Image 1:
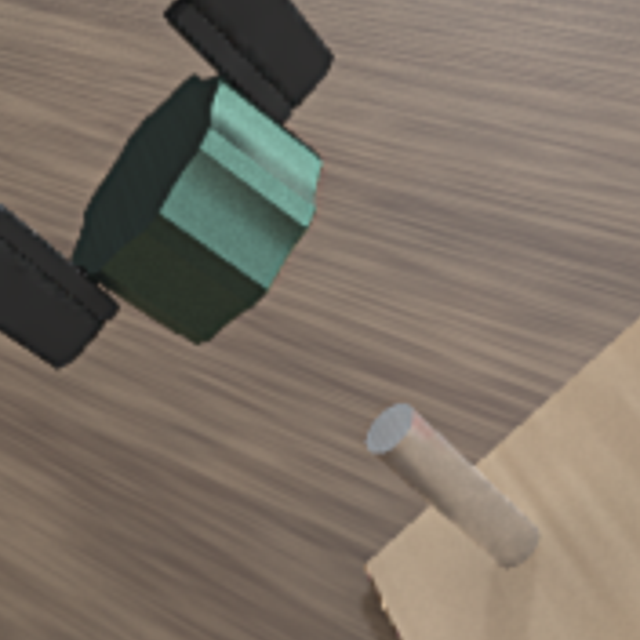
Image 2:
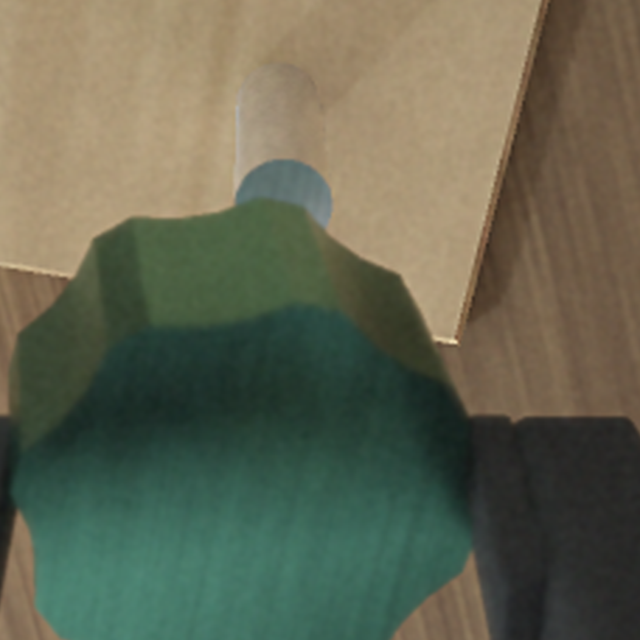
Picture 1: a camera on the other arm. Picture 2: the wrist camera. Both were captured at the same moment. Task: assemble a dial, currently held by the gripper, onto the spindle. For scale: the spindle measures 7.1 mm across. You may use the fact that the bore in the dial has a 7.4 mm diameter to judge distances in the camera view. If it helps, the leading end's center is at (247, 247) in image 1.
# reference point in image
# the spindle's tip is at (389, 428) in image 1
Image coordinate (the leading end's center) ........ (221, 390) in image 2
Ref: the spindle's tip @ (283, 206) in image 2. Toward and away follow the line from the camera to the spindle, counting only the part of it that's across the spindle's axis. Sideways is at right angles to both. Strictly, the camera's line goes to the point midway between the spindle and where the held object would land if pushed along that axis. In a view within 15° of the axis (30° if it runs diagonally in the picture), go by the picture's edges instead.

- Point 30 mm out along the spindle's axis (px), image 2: (291, 377)
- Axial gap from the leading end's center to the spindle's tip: 28 mm

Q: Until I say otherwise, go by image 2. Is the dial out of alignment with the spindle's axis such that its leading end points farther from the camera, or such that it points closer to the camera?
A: Closer

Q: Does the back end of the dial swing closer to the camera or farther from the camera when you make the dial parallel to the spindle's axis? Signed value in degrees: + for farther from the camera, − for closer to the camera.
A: -4
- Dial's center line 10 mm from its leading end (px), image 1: (172, 192)
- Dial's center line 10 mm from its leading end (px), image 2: (241, 478)

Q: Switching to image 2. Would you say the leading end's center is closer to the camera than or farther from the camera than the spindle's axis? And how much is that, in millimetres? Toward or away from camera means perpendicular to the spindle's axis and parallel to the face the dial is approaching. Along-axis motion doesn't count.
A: 2 mm farther

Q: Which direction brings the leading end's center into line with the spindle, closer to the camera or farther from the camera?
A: Closer
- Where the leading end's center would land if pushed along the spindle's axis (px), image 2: (226, 229)

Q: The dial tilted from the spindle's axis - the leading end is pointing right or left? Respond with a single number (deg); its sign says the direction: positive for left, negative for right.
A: 7

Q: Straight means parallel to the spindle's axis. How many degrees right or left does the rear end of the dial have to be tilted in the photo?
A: 7° left.
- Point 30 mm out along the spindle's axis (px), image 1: (214, 267)
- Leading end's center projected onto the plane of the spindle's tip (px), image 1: (406, 397)
